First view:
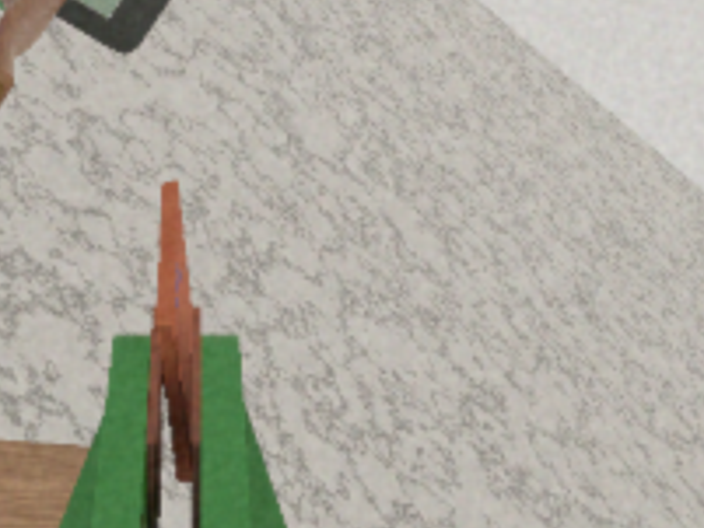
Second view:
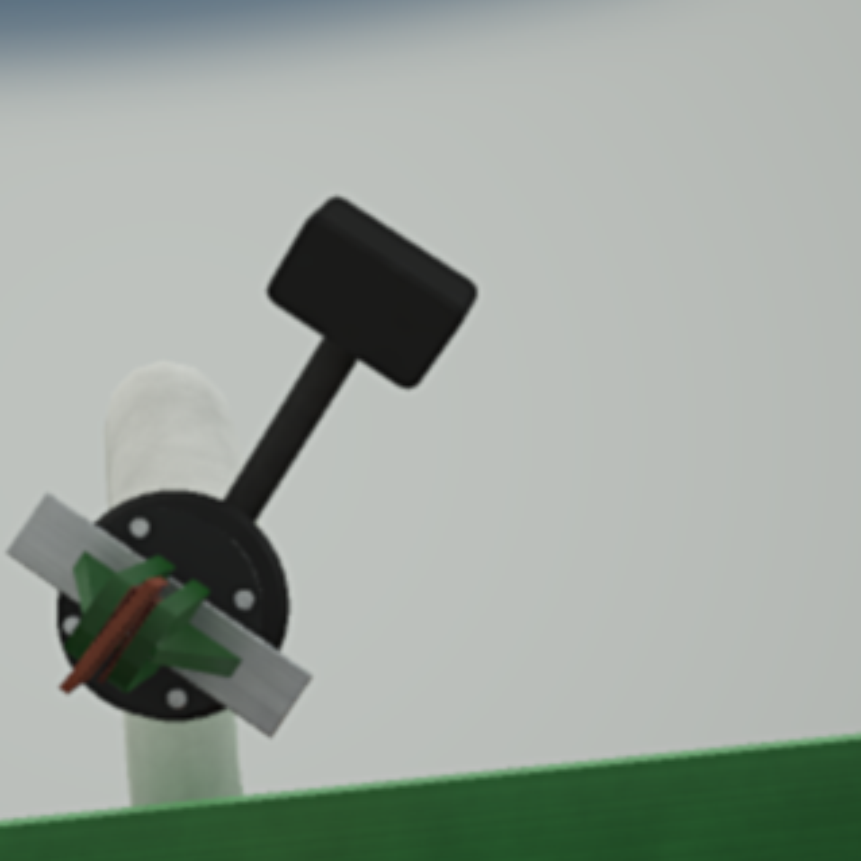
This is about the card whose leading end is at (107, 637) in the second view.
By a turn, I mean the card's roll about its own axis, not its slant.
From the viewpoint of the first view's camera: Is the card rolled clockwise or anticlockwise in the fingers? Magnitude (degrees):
5° anticlockwise
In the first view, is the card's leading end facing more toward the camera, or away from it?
away
